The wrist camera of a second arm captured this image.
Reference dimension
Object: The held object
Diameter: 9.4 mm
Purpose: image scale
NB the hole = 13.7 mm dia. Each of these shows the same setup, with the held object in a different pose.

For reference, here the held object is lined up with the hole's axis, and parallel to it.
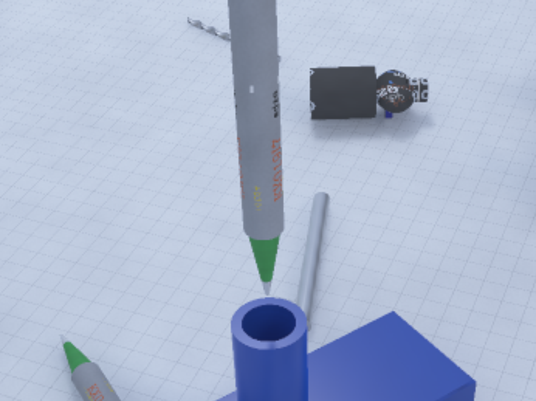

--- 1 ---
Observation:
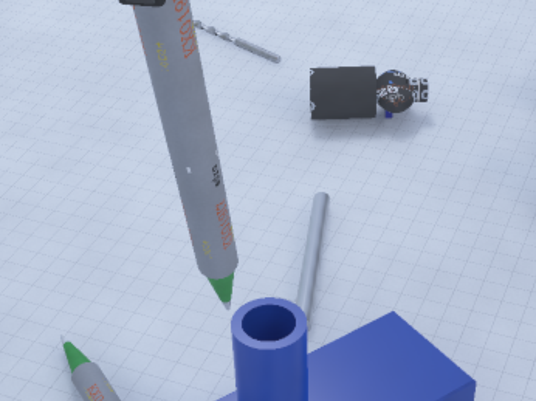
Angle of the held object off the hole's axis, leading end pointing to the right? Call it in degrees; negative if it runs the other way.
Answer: 3.5
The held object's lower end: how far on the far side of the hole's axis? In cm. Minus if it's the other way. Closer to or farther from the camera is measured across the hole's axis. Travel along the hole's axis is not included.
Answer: -0.1
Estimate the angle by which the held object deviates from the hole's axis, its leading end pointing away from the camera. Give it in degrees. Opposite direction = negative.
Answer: 16.2
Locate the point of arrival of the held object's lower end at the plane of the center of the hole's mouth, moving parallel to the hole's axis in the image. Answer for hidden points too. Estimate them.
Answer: (229, 328)

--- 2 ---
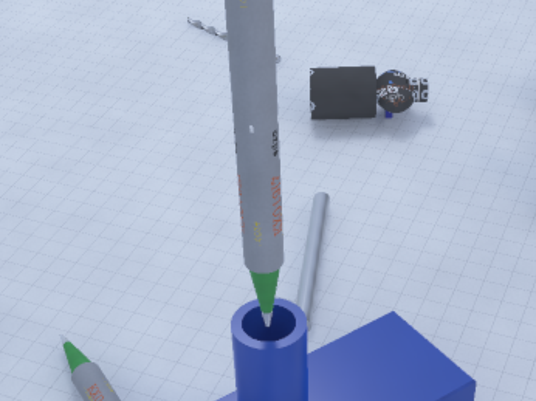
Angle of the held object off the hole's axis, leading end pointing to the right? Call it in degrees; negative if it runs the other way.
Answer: 0.2
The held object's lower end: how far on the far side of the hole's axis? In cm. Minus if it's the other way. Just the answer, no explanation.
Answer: -0.2
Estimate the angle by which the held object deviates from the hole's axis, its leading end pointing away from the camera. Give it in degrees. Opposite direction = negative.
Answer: -0.4
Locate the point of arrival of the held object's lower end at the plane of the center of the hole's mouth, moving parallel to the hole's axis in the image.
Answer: (267, 328)

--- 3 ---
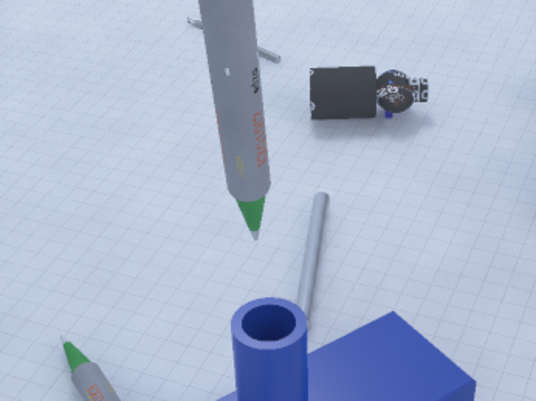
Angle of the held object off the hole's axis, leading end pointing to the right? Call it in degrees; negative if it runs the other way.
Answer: 2.1
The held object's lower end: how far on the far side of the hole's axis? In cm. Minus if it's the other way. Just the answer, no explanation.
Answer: 0.0
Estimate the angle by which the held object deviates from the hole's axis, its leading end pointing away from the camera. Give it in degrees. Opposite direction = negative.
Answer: 16.4
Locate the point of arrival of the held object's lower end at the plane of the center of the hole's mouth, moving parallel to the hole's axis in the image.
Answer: (260, 323)

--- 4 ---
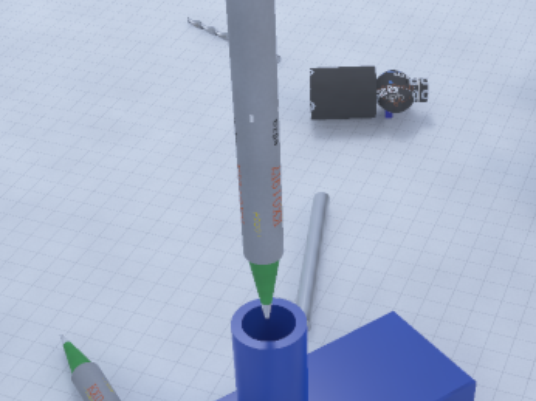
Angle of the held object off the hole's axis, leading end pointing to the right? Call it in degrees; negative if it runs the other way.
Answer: 0.0
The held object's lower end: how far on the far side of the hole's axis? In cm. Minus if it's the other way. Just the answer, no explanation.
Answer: -0.2
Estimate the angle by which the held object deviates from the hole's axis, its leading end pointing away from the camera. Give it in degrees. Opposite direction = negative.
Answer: 0.0
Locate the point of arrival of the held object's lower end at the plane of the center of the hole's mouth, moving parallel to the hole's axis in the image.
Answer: (267, 328)

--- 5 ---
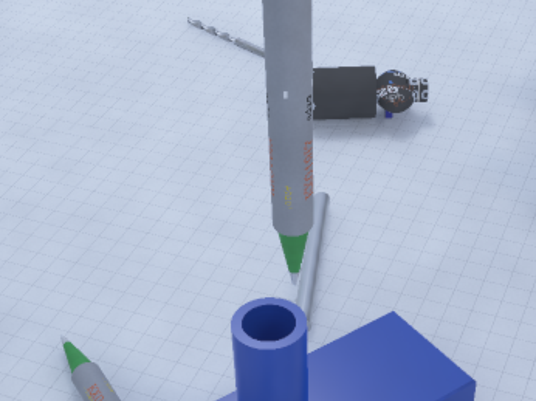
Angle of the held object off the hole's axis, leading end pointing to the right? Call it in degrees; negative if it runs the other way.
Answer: 0.0
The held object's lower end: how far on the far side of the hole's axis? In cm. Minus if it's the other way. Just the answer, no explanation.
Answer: 0.2
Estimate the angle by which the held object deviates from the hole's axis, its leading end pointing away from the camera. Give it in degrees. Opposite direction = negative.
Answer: 5.6
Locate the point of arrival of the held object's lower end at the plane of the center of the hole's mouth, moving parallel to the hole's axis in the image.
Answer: (295, 316)

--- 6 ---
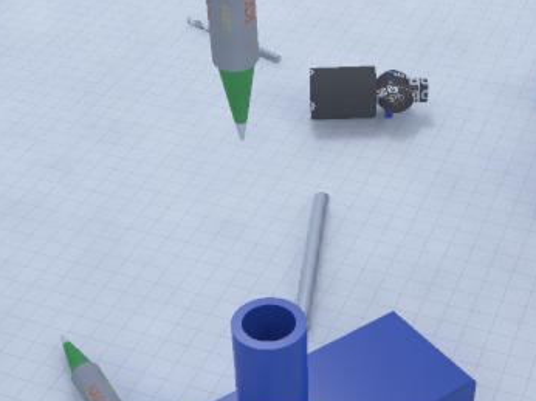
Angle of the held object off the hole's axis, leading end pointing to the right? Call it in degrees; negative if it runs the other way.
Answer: 0.7
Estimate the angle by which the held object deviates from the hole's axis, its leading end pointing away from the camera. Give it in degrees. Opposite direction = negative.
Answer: 5.9
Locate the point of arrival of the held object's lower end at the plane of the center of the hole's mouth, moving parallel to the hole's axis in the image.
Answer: (254, 323)

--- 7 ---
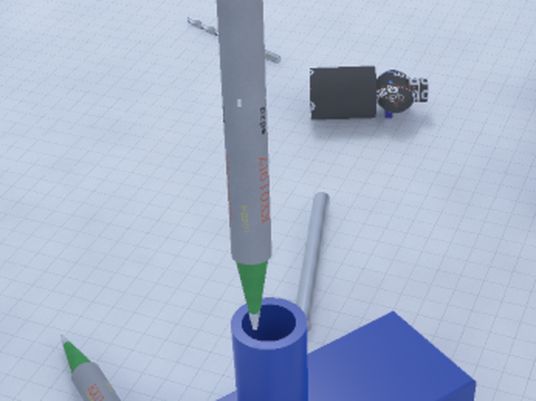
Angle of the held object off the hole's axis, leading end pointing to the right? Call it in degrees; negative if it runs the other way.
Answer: -0.7
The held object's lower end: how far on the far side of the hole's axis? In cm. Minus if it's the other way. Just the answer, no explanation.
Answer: -0.6
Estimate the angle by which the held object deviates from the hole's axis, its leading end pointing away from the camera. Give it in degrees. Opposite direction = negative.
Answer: -10.3
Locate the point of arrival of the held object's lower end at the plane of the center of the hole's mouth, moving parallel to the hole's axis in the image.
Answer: (255, 339)
